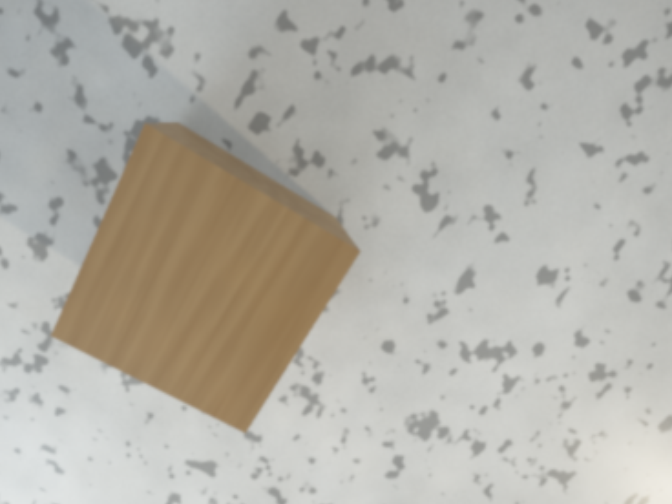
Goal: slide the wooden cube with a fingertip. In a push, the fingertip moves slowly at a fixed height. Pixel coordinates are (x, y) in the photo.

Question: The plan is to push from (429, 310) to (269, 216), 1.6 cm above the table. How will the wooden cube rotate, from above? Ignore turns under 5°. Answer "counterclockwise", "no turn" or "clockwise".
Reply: counterclockwise
